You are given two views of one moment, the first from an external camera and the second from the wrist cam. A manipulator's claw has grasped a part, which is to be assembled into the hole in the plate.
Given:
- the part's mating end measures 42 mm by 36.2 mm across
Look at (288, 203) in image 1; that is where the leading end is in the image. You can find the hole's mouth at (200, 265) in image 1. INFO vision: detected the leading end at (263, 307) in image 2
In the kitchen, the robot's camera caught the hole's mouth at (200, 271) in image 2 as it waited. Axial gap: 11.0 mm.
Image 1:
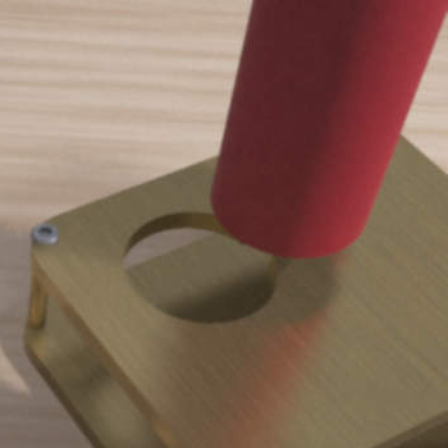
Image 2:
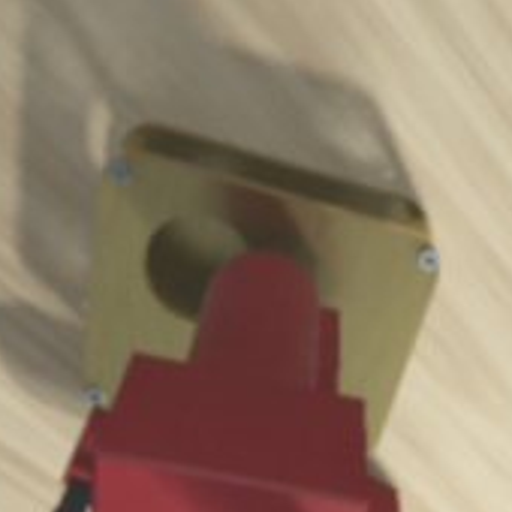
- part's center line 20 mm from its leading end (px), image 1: (309, 132)
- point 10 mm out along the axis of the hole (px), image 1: (209, 233)
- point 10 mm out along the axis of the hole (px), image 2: (196, 285)
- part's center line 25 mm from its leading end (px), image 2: (257, 342)
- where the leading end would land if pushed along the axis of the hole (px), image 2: (265, 292)
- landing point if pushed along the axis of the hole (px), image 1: (276, 238)
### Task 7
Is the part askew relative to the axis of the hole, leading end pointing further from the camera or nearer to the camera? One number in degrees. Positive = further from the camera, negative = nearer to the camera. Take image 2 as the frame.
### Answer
1
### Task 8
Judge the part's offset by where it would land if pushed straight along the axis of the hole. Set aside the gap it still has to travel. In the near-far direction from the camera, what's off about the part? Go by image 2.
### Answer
It's too far from the camera.
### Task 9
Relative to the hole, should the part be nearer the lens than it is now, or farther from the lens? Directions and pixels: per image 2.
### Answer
Nearer
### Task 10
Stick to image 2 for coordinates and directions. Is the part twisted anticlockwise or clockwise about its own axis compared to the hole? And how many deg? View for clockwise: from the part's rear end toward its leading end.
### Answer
3° anticlockwise
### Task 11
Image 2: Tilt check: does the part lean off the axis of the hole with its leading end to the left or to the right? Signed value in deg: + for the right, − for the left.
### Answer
1
